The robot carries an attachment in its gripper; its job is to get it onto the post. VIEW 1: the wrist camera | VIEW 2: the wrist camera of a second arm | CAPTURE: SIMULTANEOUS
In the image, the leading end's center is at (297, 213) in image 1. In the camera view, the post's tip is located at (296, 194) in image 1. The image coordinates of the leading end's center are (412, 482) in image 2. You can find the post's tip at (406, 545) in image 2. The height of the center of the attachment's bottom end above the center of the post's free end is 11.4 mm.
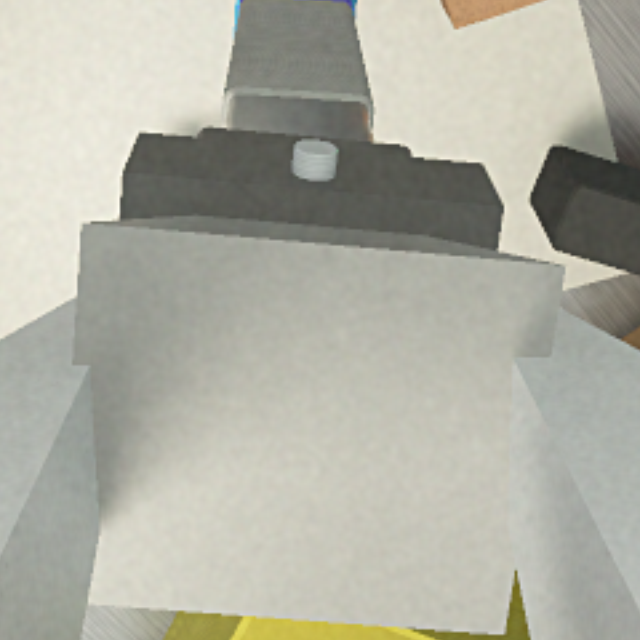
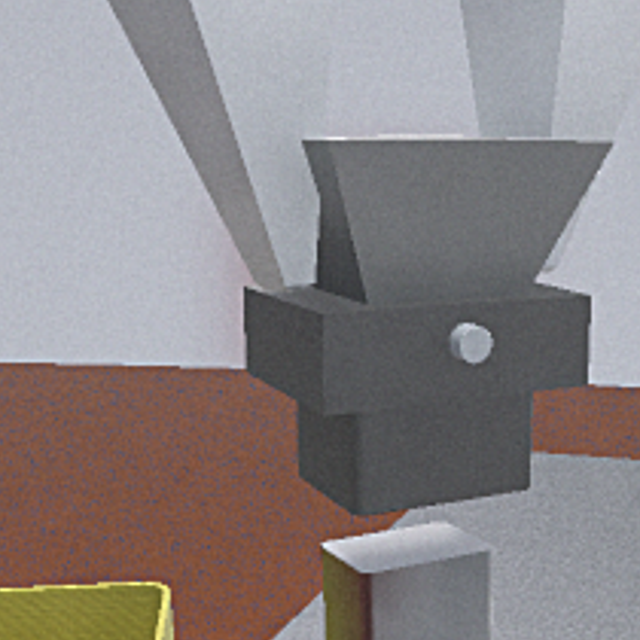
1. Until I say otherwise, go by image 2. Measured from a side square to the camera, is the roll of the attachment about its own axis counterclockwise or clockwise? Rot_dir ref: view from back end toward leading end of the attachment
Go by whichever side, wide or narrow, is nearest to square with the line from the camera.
counterclockwise

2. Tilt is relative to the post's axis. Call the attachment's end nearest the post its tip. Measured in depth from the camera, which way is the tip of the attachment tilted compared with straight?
Away from the camera

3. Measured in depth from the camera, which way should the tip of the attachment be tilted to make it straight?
Toward the camera
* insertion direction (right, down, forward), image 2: [0.02, 0.95, 0.30]
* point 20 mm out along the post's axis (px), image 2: (405, 427)
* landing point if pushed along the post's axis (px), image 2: (413, 549)
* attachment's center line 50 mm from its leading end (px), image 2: (413, 165)
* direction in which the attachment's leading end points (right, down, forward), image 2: [0.00, 0.94, 0.33]

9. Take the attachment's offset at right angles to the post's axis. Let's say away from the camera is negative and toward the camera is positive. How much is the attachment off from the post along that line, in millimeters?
+1.9 mm

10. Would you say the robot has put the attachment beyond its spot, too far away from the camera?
No

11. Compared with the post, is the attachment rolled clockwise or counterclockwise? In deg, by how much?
clockwise, 2°
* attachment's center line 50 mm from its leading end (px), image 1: (302, 413)
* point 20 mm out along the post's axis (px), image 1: (296, 254)

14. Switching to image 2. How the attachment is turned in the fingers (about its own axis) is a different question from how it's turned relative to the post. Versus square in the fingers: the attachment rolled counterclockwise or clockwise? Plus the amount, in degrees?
clockwise, 7°
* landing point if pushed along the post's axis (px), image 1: (297, 181)

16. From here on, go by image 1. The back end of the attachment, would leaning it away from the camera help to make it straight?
Yes
